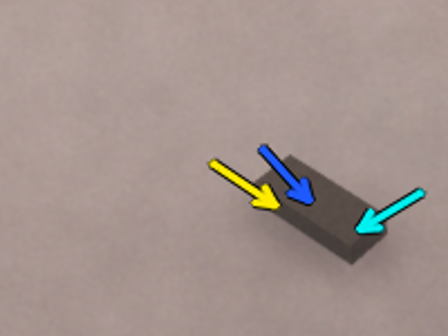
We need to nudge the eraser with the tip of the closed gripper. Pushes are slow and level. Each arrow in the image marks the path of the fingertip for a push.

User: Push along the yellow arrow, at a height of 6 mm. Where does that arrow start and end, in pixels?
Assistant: From (213, 163) to (275, 205)

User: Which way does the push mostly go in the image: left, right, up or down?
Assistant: right

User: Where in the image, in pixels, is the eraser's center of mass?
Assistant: (319, 208)

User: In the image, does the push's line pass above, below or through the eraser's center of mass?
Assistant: Below it

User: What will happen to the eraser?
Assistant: It slides, and turns counterclockwise by about 10° (seen from above).
